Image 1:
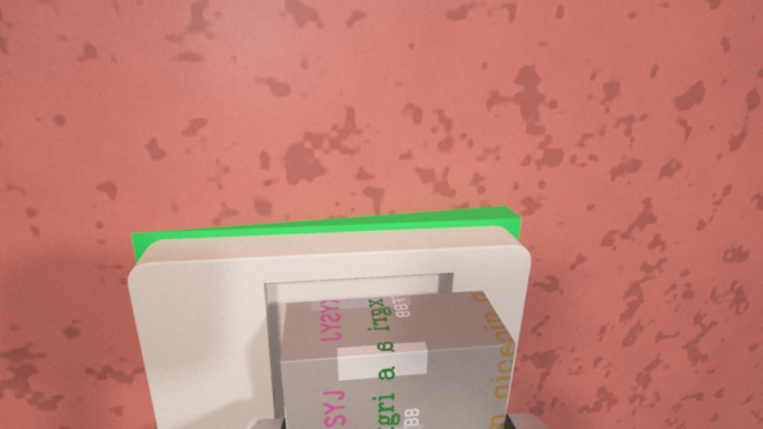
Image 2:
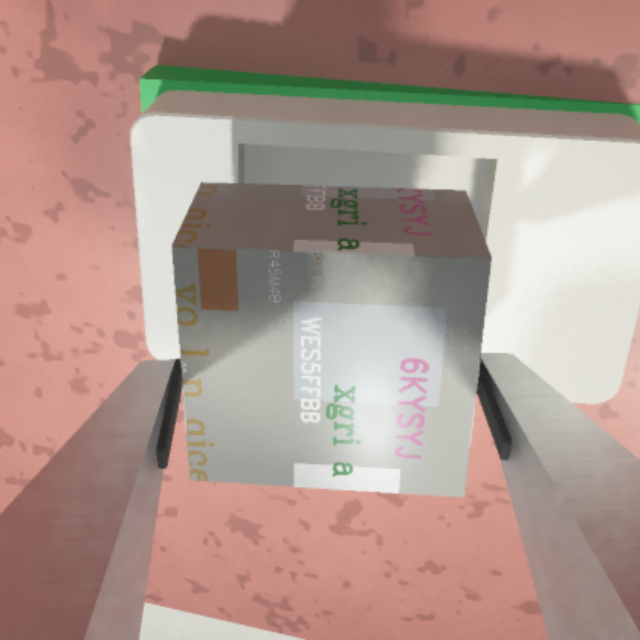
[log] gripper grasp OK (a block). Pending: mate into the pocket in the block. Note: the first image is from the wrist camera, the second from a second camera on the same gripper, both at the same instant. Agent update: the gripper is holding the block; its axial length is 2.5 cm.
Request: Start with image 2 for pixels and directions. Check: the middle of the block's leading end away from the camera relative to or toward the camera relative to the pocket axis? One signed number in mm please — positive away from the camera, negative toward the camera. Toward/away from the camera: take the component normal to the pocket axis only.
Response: 2
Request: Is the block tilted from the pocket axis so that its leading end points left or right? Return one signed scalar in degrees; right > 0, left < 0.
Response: -2
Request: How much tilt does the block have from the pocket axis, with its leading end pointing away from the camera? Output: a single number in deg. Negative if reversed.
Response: 1
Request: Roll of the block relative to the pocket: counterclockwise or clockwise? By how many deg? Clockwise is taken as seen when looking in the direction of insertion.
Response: 1° counterclockwise
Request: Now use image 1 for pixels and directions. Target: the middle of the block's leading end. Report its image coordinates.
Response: [385, 374]
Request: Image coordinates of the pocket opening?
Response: [360, 355]
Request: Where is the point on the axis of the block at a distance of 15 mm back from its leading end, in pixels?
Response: [393, 411]
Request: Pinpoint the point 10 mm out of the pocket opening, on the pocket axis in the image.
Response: [364, 376]
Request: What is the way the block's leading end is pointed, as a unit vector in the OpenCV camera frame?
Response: [-0.11, -0.38, 0.92]
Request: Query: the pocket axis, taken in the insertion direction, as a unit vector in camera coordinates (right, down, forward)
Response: [-0.15, -0.37, 0.92]
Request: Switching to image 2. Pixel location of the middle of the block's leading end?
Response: [329, 296]
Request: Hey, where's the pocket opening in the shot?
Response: [358, 261]
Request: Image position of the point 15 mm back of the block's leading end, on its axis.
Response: [328, 342]
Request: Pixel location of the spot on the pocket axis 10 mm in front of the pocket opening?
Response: [358, 286]
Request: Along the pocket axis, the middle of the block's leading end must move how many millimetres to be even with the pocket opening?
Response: 12 mm
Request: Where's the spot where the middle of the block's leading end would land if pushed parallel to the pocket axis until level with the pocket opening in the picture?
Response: [332, 265]
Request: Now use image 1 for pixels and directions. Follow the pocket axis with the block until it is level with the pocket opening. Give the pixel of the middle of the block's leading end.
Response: [379, 349]
